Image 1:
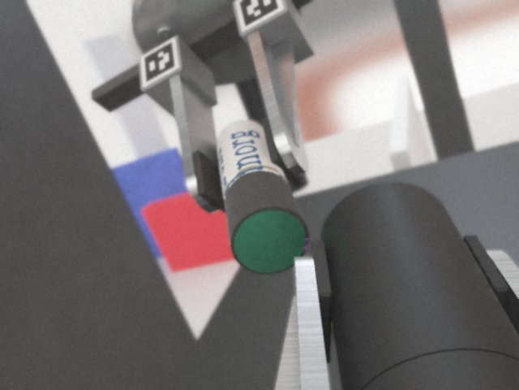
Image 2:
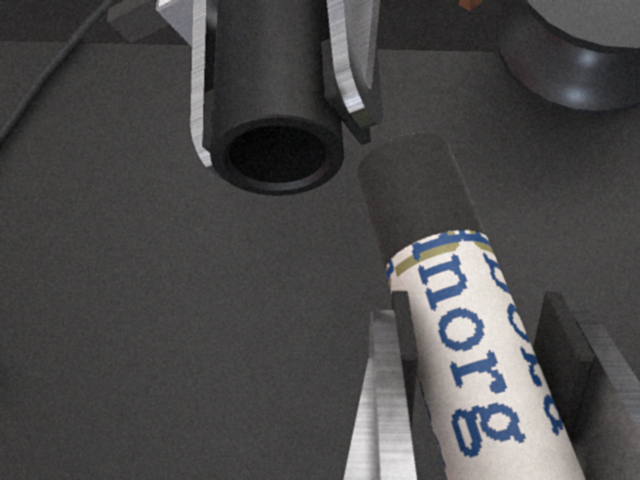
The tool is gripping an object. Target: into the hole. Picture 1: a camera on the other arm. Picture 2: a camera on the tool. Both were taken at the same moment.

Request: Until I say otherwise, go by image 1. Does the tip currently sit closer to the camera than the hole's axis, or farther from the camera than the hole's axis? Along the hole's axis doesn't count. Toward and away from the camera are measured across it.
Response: Farther

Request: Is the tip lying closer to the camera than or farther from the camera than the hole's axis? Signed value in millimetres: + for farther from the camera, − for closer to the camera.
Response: +1.8

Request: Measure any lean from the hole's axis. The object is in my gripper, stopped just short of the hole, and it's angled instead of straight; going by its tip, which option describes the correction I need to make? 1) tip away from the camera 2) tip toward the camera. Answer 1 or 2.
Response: 1

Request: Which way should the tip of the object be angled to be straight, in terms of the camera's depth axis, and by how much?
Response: Away from the camera, 3°

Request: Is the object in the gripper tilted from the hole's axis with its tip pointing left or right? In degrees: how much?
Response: Right, 9°

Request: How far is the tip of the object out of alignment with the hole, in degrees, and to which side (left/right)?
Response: 9 degrees, right
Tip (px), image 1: (270,242)
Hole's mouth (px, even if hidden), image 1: (384,237)
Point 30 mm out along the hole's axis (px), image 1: (361,170)
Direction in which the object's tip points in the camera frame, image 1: [0.14, 0.43, -0.89]
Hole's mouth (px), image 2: (277,160)
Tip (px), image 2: (403,163)
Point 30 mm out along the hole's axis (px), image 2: (279,297)
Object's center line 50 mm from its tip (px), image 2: (497,430)
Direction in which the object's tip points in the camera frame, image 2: [-0.22, -0.85, 0.47]
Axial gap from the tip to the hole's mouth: 6.6 mm
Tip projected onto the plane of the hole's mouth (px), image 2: (399,135)
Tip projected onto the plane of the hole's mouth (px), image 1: (270,260)
